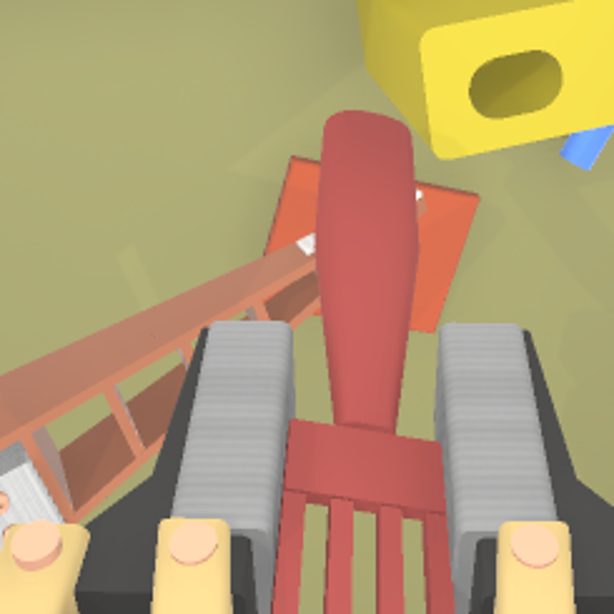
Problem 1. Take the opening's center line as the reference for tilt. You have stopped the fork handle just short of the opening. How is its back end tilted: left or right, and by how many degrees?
Left, 12°

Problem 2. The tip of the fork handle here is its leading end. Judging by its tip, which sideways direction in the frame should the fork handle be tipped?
Left

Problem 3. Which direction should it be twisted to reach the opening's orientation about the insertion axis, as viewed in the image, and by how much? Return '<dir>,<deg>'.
counterclockwise,20

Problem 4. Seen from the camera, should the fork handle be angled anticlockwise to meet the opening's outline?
Yes

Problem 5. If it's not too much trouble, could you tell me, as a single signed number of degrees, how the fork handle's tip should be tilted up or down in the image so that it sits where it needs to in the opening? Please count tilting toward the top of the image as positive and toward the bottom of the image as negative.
-12°

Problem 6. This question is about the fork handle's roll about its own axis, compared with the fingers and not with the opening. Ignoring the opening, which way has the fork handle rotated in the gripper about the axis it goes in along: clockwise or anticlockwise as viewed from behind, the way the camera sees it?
clockwise

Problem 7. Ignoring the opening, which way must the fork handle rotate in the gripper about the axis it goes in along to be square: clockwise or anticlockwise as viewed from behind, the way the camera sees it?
anticlockwise

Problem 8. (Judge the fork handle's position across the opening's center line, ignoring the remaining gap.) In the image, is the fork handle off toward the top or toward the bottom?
Bottom

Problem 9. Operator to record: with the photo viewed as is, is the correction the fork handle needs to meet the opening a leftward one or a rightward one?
Rightward
